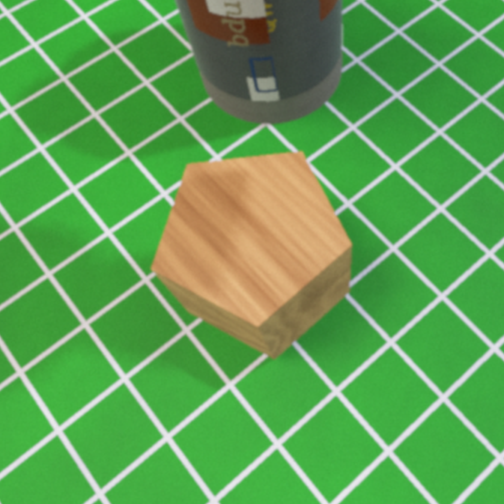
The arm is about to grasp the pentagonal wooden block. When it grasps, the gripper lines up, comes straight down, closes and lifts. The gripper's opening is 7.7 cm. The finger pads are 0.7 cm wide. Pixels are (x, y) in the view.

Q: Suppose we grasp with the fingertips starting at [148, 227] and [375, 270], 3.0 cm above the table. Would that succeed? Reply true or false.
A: true
